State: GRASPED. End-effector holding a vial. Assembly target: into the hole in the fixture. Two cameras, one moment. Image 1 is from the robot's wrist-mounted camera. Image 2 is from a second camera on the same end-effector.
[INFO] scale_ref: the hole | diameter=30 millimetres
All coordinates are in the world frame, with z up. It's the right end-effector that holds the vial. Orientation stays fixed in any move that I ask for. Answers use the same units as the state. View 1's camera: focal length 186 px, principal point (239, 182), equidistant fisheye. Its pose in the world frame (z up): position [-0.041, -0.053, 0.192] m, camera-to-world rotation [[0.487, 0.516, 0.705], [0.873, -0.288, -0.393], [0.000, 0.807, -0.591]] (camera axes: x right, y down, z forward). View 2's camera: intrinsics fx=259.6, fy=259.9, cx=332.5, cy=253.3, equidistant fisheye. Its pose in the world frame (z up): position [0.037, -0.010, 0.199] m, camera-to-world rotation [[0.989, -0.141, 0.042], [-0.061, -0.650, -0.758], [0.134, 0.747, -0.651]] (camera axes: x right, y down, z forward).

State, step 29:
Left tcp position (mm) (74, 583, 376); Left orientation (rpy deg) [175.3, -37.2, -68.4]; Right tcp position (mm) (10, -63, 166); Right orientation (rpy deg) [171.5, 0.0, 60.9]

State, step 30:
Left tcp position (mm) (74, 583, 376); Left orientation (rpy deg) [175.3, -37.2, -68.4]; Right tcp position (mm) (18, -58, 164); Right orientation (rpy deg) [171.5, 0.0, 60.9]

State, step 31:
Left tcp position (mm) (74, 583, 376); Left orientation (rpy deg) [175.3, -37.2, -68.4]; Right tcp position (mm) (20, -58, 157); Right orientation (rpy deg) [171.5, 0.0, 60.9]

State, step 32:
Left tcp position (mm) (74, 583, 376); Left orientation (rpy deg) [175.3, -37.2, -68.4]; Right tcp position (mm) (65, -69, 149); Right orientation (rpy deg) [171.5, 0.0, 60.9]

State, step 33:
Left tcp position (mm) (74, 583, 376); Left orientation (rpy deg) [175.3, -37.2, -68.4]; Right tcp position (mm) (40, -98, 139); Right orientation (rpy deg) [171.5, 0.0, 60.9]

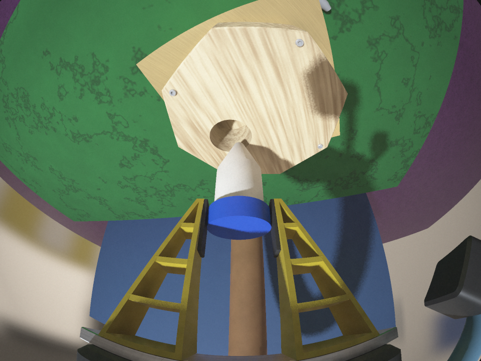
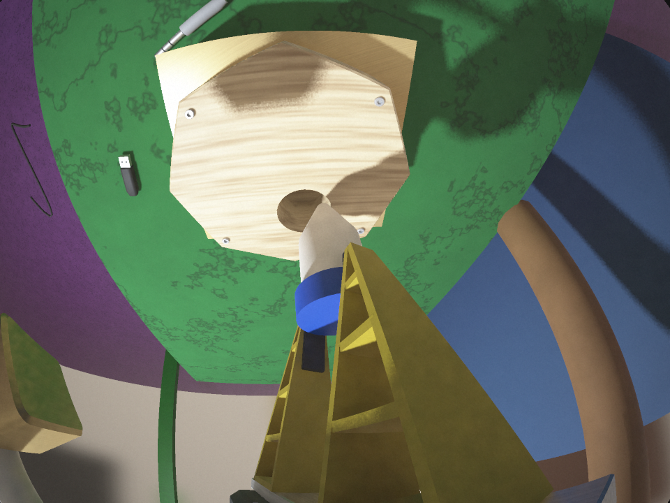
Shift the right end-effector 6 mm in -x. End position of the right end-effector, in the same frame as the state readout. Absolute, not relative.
(34, -98, 139)

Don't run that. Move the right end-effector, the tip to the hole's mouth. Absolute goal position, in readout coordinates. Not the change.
(30, -99, 139)
